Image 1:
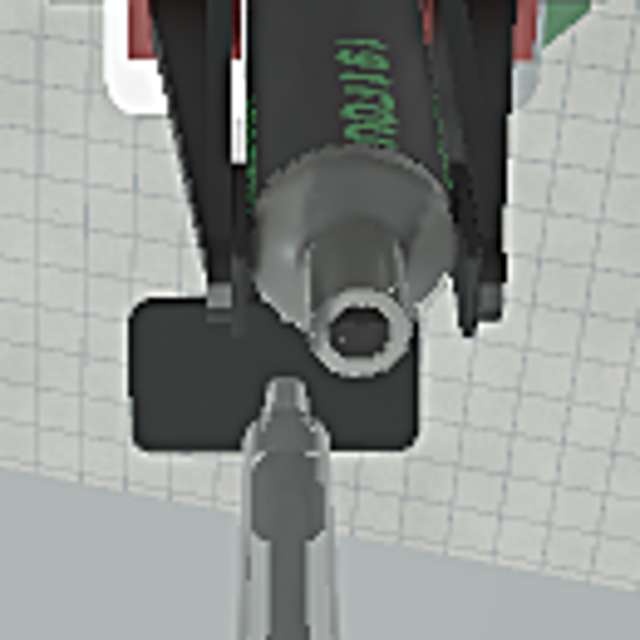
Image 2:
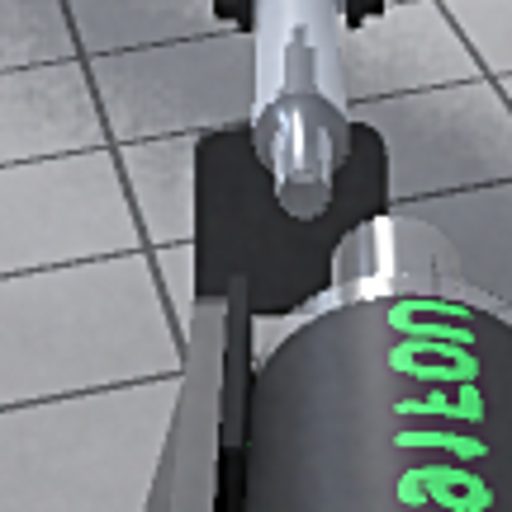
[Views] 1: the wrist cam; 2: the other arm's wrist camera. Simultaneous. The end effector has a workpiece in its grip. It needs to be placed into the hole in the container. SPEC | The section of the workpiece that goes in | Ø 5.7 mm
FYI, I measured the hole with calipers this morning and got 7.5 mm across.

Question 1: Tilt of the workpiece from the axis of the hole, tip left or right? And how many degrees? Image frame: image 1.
0°
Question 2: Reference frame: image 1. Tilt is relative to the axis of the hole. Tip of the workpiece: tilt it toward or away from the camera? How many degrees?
Toward, 14°
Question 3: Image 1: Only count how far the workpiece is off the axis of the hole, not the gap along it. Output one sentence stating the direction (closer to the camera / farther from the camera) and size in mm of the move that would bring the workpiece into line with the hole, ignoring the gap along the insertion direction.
Move it 6.0 mm closer to the camera.
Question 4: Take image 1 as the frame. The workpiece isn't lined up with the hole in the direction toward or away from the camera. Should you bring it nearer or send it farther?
Nearer
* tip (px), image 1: [286, 394]
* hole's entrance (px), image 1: [359, 333]
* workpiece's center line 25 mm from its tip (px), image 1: [286, 476]
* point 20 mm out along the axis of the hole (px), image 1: [367, 433]
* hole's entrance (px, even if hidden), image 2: [395, 270]
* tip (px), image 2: [303, 194]
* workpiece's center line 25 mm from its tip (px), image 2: [300, 115]
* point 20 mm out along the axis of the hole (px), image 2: [389, 155]
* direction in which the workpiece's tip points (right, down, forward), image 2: [0.00, 0.29, -0.96]
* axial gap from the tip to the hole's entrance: 2.7 mm
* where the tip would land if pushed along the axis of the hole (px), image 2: [303, 210]
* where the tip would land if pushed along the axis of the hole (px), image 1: [285, 381]
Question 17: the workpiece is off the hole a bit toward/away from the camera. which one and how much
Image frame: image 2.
toward, 6.8 mm
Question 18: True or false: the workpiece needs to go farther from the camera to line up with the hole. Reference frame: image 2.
True
